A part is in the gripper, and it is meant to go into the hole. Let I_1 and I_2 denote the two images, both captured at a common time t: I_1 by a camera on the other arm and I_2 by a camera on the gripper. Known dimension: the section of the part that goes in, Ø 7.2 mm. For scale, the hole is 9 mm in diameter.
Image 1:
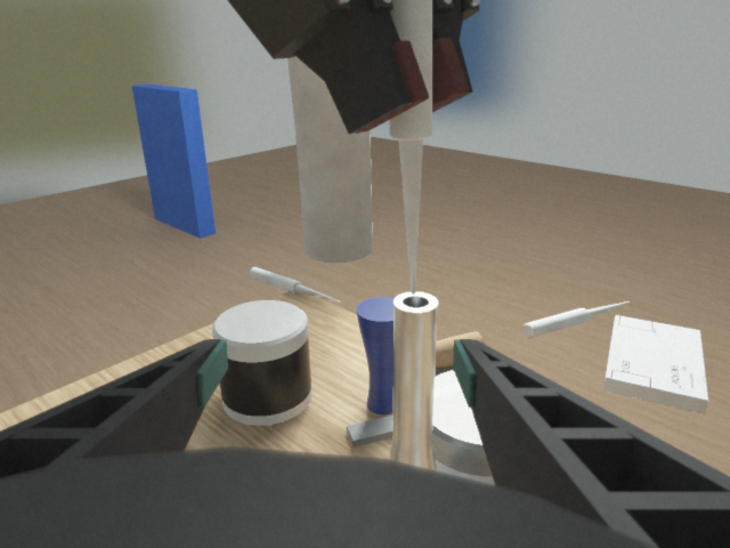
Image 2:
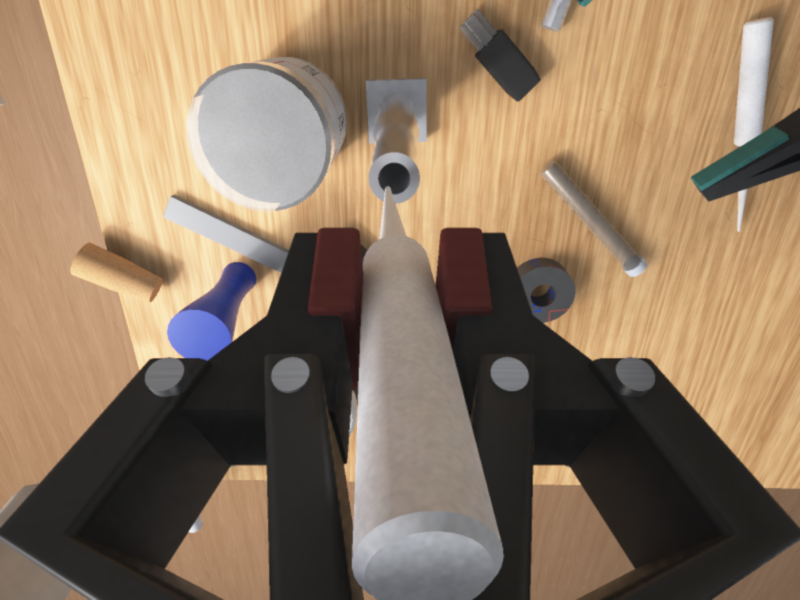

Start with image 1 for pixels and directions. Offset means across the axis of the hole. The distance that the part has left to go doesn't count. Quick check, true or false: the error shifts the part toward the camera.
False
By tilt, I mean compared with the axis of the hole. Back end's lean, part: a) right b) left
b
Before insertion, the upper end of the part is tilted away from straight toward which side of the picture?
Left
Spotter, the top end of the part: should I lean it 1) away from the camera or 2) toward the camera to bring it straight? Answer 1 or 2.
1
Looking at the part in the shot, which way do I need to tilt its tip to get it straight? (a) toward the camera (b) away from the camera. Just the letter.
a
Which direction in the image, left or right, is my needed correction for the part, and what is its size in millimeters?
Right, 0.9 mm
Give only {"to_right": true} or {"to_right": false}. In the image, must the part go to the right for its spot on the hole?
{"to_right": true}
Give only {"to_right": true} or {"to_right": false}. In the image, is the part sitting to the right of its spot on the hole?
{"to_right": false}
